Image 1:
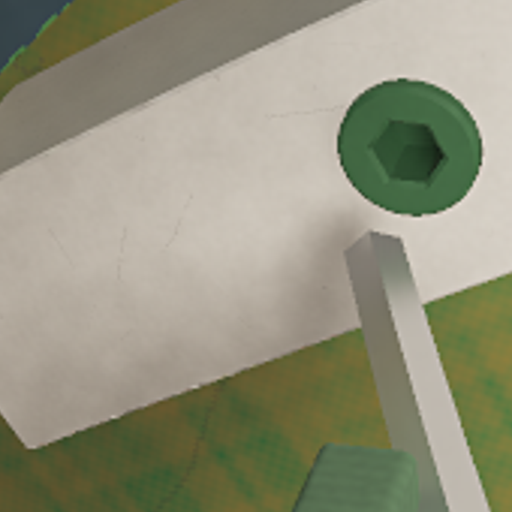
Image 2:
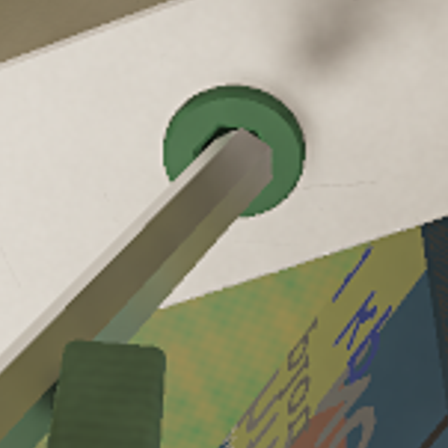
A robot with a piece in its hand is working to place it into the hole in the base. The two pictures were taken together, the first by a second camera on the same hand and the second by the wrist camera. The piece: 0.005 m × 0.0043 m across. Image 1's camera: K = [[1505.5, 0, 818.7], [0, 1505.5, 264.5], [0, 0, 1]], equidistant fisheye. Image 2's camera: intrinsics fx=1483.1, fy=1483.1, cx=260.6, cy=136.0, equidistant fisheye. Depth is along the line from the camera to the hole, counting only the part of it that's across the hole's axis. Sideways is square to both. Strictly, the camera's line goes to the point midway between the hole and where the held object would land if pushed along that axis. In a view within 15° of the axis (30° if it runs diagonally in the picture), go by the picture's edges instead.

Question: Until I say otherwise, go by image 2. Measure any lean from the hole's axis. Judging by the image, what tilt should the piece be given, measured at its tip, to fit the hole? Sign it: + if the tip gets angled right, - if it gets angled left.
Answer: -21.3°

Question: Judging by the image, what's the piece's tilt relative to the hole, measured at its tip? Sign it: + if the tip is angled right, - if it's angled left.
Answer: 21.3°

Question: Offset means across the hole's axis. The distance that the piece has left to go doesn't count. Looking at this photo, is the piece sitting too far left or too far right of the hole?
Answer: It's sitting too far right.

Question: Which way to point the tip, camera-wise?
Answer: Away from the camera.

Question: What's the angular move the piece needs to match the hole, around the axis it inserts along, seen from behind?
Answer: 18.1 degrees counterclockwise

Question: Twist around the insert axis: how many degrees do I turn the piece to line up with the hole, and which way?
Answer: 18.1°, counterclockwise

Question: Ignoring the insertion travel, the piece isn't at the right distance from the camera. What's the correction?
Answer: Move it farther from the camera.

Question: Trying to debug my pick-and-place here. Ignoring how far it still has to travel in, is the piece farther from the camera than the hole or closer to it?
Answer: Closer

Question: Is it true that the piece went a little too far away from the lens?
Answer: No
